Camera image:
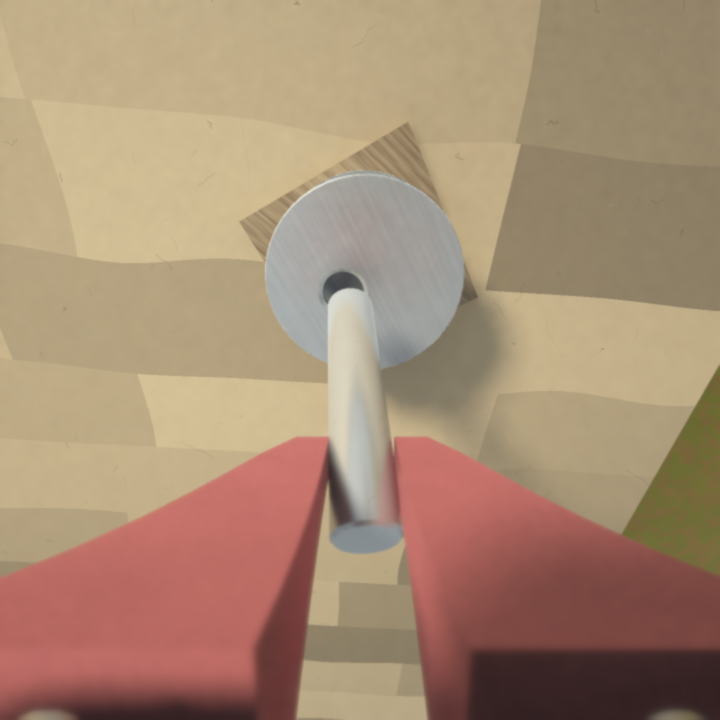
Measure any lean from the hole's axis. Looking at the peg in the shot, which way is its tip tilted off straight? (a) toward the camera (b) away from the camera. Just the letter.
a

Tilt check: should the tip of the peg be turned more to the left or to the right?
right

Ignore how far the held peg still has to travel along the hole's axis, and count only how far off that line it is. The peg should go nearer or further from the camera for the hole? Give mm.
Further, 1.3 mm.

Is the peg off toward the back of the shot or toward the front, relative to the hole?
Toward the front

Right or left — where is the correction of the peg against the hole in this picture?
Left

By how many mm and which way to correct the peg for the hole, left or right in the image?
2.7 mm left

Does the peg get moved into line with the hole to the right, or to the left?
left
